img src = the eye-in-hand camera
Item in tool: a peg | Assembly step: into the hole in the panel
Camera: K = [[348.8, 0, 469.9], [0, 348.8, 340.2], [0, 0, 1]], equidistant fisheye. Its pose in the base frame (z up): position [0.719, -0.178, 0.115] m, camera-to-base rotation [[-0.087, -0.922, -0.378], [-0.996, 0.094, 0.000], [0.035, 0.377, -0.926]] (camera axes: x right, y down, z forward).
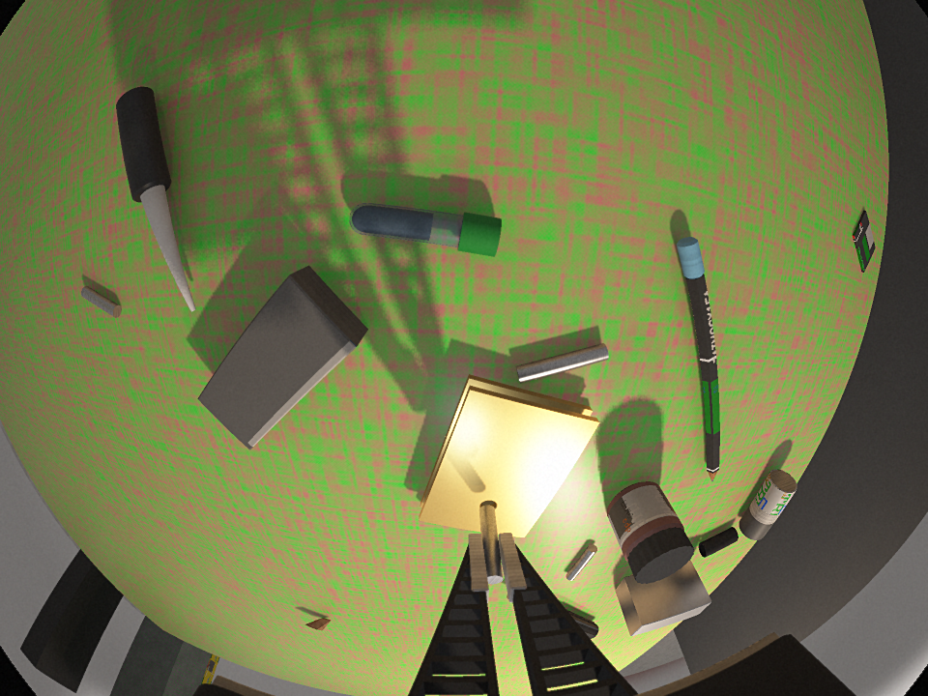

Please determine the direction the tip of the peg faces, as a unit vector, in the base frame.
[0.00, 0.00, -1.00]
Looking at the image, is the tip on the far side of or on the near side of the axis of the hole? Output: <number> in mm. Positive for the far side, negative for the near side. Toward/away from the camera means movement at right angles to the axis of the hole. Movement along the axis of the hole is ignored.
-5
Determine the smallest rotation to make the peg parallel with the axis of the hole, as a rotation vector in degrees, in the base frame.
[0, 0, 0]
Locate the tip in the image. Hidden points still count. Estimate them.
(486, 510)
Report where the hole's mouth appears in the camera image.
(488, 506)
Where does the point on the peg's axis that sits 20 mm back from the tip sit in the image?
(490, 548)
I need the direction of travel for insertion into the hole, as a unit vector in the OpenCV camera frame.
[-0.04, -0.38, 0.93]
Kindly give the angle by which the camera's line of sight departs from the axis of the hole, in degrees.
50°
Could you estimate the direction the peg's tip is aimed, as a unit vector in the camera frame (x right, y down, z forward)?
[-0.04, -0.38, 0.93]
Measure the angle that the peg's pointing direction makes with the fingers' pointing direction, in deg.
19°
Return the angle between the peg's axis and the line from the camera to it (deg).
50°
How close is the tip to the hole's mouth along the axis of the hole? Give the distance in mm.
7 mm
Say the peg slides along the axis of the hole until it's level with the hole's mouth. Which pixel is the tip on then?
(485, 498)
